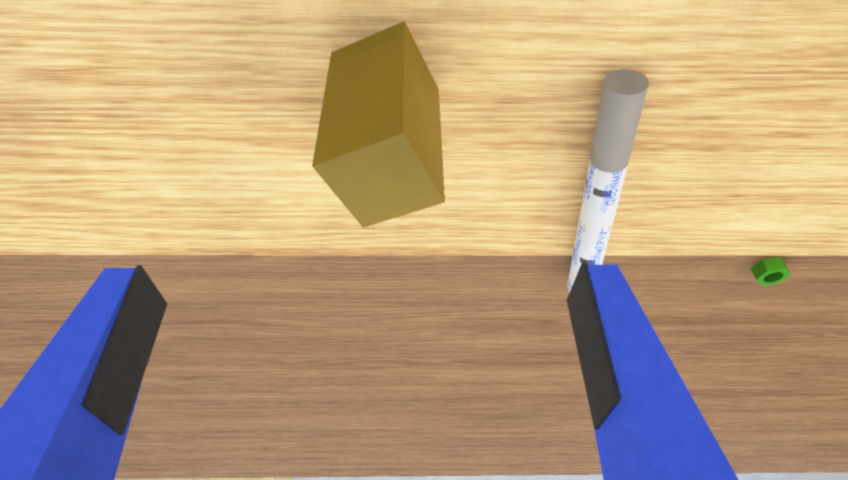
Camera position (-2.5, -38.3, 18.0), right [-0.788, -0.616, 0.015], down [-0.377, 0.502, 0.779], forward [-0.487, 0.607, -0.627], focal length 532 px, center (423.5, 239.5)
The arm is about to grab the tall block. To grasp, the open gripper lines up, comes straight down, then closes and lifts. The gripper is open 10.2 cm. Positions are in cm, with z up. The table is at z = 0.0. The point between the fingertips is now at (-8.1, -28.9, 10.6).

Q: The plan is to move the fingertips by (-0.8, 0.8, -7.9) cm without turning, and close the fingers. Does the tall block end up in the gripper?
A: Yes.
